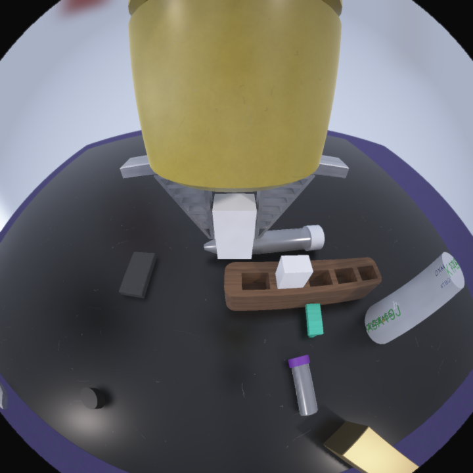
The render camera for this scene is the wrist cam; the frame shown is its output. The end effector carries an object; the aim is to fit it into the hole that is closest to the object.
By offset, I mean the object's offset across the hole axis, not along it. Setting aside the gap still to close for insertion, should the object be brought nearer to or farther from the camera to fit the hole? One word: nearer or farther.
nearer

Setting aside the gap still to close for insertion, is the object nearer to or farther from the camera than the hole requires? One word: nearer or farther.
farther

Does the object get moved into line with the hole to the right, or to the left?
right

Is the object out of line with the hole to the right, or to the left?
left

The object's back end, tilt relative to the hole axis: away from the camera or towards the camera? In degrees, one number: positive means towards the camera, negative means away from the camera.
0

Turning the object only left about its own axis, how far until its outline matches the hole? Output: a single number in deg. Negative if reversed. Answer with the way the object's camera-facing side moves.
0

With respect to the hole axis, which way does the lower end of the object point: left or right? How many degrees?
0 degrees
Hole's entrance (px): [255, 281]
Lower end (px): [234, 249]
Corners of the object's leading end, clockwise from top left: [219, 241], [250, 241], [251, 258], [217, 258]
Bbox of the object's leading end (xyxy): [217, 241, 251, 258]
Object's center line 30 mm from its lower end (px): [234, 212]
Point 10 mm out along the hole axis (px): [257, 274]
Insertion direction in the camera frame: [-0.01, 0.67, 0.74]
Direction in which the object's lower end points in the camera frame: [-0.01, 0.67, 0.74]
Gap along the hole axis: 29.9 mm
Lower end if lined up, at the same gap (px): [260, 257]
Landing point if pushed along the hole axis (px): [234, 274]
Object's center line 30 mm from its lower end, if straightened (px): [234, 212]
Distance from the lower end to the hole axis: 16.3 mm
